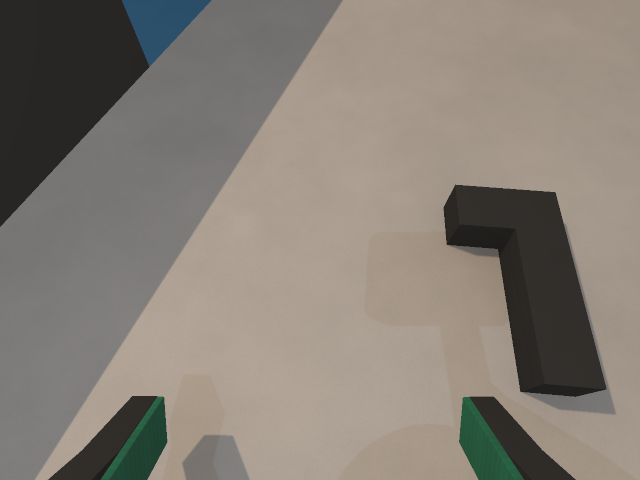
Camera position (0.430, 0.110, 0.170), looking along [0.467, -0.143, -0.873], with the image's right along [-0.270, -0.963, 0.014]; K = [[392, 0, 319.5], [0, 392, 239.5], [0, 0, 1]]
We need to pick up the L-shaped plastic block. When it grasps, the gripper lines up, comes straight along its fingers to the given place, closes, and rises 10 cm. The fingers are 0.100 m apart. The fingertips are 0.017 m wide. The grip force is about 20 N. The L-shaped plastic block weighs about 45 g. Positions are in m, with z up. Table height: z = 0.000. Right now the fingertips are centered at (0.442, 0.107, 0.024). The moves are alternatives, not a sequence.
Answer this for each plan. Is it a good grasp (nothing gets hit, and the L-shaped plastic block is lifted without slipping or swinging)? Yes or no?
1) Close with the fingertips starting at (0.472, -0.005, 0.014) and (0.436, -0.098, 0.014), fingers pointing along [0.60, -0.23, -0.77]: No
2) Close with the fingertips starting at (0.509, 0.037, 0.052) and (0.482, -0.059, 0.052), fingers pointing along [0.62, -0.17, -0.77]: No
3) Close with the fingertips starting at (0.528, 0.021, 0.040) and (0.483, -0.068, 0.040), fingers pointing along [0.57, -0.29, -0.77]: No
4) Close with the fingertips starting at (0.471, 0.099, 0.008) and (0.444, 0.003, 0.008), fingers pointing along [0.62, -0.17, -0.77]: No
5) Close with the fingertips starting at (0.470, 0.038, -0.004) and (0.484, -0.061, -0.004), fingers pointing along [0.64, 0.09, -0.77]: No
